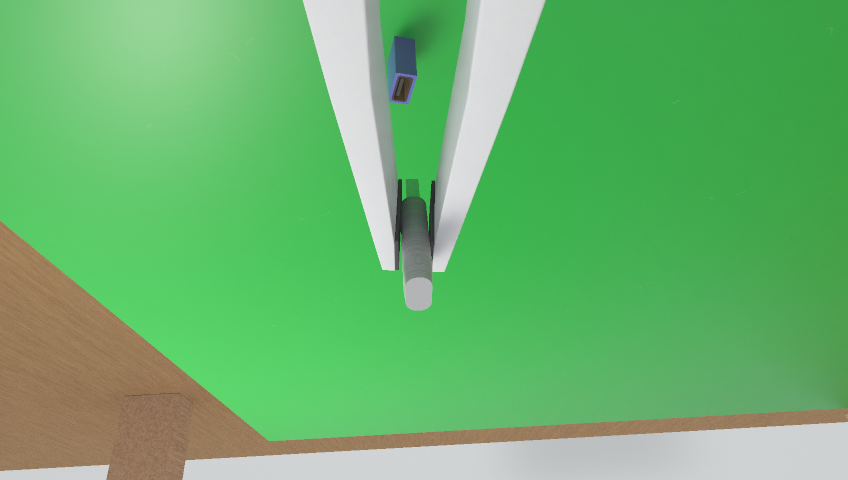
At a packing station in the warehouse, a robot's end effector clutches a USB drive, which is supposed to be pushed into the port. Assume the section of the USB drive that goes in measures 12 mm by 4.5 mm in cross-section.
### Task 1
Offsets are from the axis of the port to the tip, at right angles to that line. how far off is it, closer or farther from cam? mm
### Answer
closer, 3 mm

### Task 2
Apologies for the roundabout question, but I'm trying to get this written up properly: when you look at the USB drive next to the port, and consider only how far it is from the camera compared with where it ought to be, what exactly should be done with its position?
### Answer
Move it farther from the camera

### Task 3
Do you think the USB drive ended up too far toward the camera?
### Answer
Yes

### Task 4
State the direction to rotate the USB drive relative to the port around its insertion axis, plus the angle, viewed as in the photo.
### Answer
clockwise, 12.7°

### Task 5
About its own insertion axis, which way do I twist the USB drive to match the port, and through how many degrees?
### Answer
Clockwise, through 12.7 degrees.

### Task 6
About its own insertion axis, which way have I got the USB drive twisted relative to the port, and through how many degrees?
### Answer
Counterclockwise, through 12.7 degrees.

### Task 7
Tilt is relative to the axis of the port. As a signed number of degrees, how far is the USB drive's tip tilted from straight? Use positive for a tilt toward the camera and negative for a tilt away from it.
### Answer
-19.8°

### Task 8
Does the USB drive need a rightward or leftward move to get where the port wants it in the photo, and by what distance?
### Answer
Leftward, 2 mm

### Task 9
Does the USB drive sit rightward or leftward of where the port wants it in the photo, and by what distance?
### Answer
Rightward, 2 mm

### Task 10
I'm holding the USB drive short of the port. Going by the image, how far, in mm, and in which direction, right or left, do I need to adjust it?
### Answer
2 mm, left
